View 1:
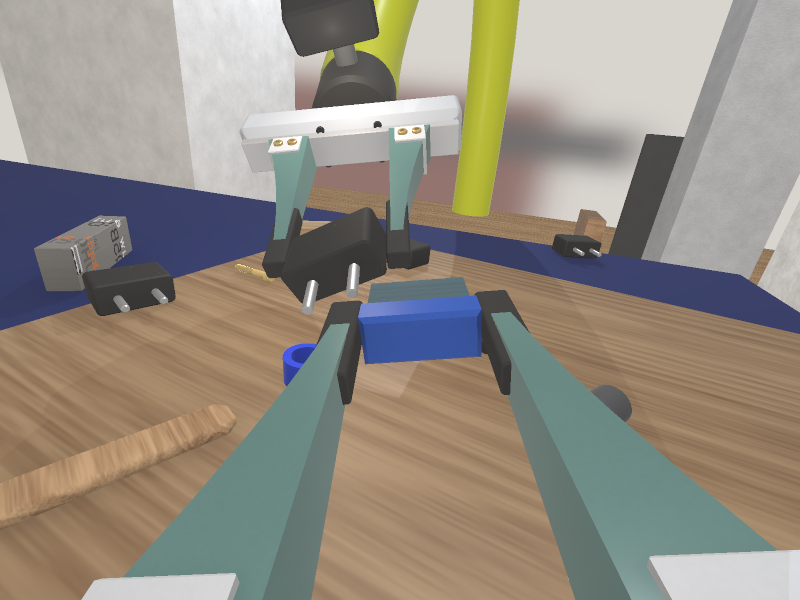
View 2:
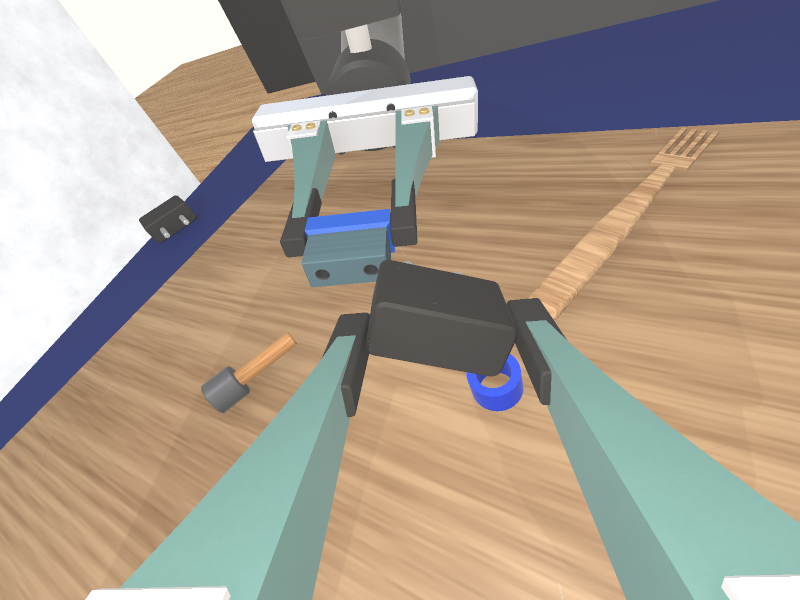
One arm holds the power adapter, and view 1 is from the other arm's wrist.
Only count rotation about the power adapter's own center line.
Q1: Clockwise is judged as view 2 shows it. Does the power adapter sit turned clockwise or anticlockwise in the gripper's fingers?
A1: Clockwise
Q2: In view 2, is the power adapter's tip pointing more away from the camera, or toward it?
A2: Away
